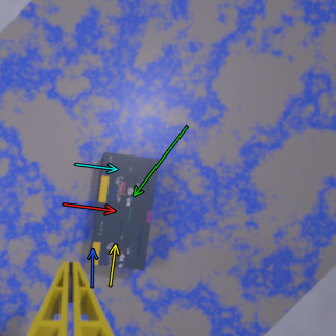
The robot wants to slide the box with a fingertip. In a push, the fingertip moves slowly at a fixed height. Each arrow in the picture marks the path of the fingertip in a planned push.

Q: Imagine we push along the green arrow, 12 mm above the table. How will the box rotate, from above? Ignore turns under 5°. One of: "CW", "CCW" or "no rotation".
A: CCW
